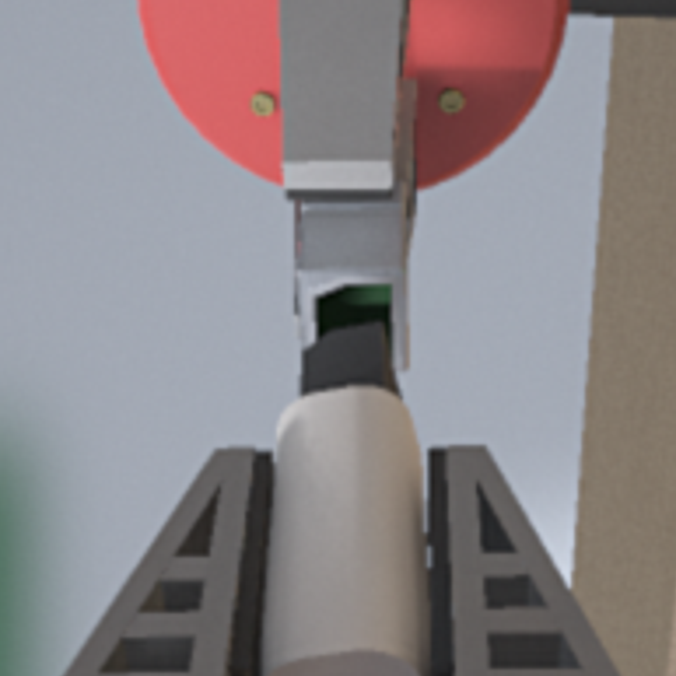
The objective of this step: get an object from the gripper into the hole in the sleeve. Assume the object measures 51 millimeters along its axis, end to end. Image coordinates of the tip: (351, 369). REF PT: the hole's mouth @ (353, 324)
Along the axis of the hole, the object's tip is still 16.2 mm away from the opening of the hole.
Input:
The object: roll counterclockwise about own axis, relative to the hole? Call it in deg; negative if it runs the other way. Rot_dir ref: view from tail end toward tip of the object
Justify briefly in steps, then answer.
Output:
Across its tip, its midline runs from (310, 377) to (393, 362)
Matched to the hole, that would run from (309, 371) to (394, 368)
So it's rolled about 11° counterclockwise
So: 11
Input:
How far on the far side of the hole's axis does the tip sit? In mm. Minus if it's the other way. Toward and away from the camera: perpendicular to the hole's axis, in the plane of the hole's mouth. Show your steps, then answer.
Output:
Tip at (351, 369), hole at (353, 324)
Gap along the axis ≈ 16.2 mm
Pushed straight in, it lands at (354, 292)
Its miss has a component of 31.5 px to the near side
Scale that way ≈ 6.48 px/mm
Offset = 31.5 / 6.48 = 4.9 mm
So: -4.9
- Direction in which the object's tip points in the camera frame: [-0.02, -0.68, 0.73]
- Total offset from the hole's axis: 4.9 mm
